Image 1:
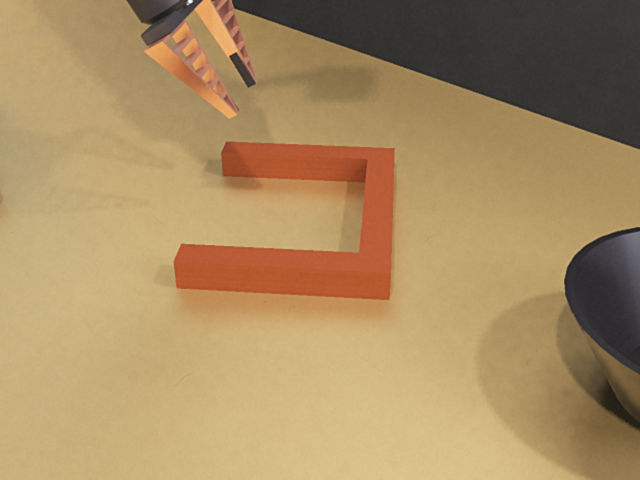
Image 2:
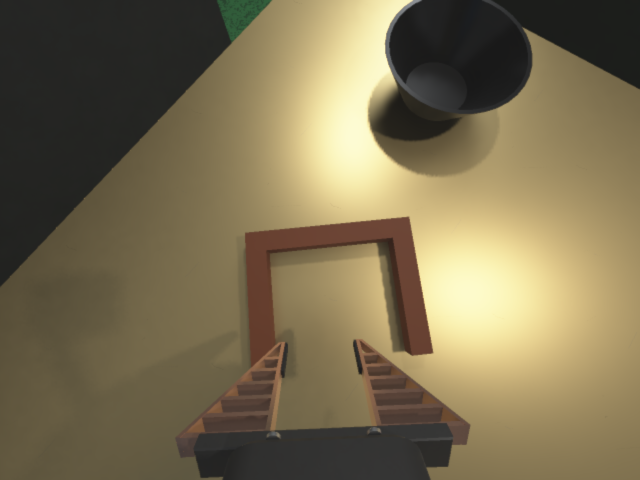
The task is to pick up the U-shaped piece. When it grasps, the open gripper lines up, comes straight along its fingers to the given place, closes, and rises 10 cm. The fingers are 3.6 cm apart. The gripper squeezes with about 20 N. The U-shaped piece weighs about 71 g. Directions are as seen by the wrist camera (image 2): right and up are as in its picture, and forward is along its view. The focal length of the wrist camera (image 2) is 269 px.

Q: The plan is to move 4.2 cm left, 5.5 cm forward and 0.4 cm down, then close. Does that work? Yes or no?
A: Yes
